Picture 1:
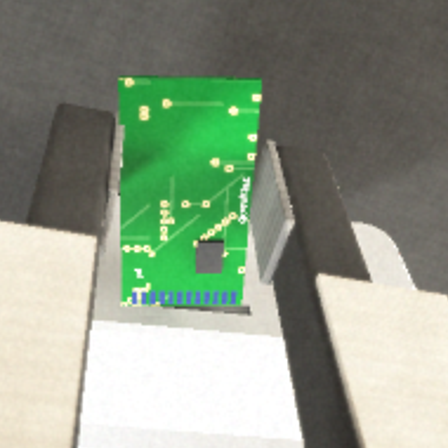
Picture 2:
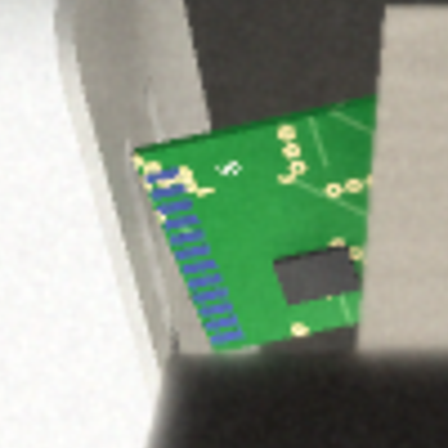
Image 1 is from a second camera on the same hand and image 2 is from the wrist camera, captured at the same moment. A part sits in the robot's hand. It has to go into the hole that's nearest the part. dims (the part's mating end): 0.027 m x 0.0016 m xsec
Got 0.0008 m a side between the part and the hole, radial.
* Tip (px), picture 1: [181, 303]
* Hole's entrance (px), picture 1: [190, 304]
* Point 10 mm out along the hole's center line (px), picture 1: [197, 272]
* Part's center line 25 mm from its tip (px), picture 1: [185, 210]
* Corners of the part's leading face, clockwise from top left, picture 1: [122, 300], [240, 300], [241, 305], [121, 305]
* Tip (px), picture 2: [175, 255]
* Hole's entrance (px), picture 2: [152, 258]
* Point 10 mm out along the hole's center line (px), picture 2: [243, 250]
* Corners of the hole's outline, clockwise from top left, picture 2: [126, 141], [180, 347], [176, 366], [121, 157]
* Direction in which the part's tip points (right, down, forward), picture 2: [-0.98, 0.22, 0.03]
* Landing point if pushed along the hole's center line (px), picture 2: [142, 258]
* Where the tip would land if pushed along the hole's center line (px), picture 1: [179, 314]

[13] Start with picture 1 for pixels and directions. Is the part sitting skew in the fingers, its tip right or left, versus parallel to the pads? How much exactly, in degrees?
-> 12° right

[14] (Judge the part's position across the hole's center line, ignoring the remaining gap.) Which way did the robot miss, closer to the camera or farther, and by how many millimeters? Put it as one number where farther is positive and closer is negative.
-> -4.0 mm

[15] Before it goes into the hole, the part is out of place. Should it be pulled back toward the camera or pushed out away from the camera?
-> Pushed out
